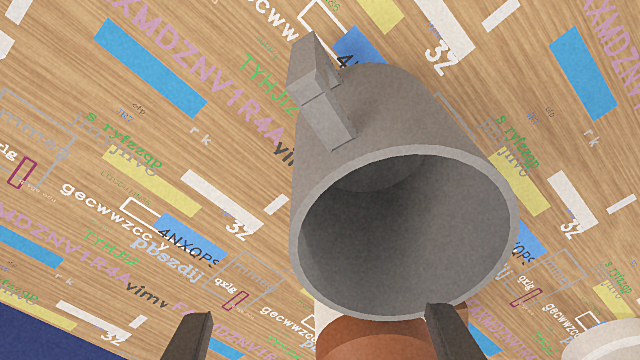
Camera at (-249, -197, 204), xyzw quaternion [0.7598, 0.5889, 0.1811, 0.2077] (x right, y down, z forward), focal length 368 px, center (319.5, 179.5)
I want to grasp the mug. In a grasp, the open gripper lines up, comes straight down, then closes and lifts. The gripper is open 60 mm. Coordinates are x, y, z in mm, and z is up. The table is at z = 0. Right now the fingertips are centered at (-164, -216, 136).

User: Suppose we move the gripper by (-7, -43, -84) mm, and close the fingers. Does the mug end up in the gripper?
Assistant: No

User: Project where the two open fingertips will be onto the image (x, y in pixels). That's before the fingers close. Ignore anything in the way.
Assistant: (159, 175) and (285, 171)

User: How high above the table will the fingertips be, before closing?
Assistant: 52 mm

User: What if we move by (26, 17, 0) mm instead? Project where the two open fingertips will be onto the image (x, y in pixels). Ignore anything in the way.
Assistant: (295, 359) and (486, 351)

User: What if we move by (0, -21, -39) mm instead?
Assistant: (182, 239) and (341, 233)

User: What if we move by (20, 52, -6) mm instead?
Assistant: (402, 311) and (594, 303)
